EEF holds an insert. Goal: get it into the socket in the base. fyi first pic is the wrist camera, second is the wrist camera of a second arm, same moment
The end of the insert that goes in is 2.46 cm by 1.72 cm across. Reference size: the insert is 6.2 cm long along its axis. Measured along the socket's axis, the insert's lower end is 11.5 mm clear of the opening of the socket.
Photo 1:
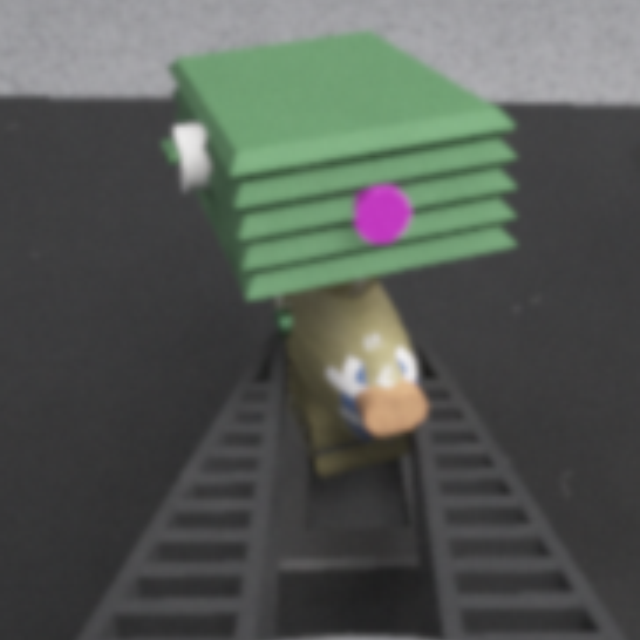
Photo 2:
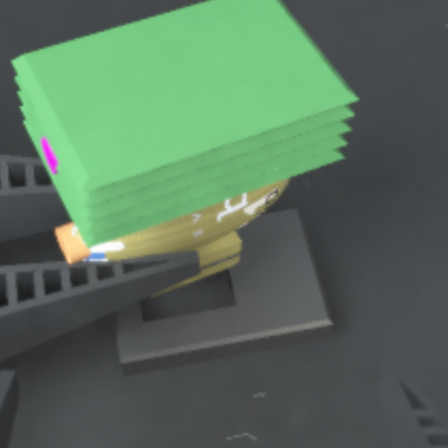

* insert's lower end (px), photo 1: [347, 429]
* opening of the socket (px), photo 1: [355, 478]
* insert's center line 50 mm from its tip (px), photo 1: [322, 159]
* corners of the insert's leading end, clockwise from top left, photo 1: [289, 406], [369, 388], [410, 454], [321, 476]
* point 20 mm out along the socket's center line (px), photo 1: [355, 389]
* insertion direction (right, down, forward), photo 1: [0.01, 0.87, 0.49]
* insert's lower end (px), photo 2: [179, 258]
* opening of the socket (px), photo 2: [184, 285]
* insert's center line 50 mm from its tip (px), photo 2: [183, 118]
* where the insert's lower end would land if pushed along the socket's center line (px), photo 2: [182, 280]
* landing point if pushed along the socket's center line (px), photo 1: [347, 479]

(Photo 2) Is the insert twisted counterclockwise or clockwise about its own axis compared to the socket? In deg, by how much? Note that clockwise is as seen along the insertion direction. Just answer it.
counterclockwise, 15.1°

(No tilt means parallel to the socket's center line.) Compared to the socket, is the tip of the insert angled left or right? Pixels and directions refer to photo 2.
Left.

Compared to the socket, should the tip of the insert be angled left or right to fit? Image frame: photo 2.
Right.

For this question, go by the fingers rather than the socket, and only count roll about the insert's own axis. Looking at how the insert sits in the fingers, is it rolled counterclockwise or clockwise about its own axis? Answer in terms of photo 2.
counterclockwise

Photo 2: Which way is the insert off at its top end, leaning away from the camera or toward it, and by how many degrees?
Away from the camera, 3.9°

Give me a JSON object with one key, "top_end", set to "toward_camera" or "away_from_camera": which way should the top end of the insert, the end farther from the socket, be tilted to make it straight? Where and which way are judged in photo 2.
{"top_end": "toward_camera"}

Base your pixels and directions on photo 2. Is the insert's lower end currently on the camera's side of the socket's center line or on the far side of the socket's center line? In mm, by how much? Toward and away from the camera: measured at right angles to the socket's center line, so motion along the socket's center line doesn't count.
far side, 1.4 mm

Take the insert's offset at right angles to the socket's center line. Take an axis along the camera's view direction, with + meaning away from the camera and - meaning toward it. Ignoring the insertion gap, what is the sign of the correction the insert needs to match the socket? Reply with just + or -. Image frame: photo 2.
-

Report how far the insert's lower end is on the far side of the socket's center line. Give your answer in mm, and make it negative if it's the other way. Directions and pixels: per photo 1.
-0.4
